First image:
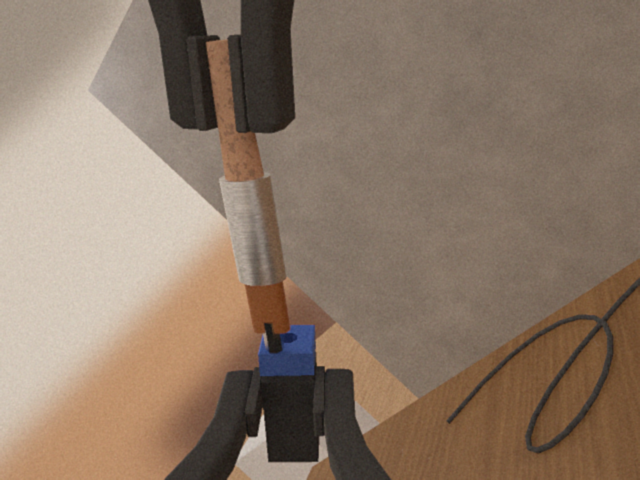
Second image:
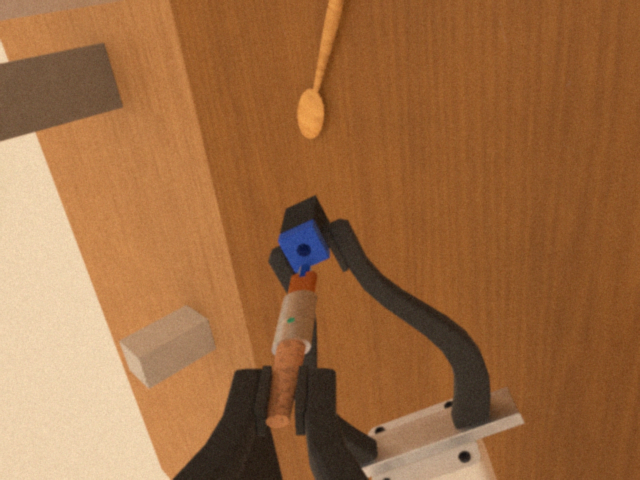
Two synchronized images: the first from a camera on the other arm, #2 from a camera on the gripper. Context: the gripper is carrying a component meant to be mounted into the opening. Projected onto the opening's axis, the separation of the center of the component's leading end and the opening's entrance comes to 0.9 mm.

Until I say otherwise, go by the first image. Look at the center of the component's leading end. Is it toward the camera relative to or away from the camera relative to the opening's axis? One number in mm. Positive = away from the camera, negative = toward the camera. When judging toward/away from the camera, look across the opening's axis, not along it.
-5.8
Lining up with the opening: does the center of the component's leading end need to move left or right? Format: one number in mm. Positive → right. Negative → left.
3.2
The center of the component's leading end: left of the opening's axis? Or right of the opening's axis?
Left
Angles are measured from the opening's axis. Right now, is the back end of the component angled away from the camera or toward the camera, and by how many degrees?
Toward the camera, 2 degrees
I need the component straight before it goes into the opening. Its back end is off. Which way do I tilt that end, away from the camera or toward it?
Away from the camera.
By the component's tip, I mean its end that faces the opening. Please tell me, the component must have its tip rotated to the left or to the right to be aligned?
To the left.
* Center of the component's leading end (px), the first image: (275, 348)
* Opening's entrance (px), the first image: (287, 337)
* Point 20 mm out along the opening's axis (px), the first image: (282, 264)
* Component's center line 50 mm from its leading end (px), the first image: (238, 142)
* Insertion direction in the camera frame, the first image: [0.04, 0.93, 0.36]
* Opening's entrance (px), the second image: (303, 250)
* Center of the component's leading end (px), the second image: (305, 268)
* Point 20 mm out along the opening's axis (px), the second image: (300, 276)
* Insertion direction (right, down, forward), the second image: [0.02, -0.39, 0.92]
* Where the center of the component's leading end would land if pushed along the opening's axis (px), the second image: (305, 267)
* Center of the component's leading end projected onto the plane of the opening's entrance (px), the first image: (275, 351)
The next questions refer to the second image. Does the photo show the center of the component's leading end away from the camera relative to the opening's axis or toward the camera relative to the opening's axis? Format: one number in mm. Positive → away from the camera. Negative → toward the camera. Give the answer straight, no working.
6.5
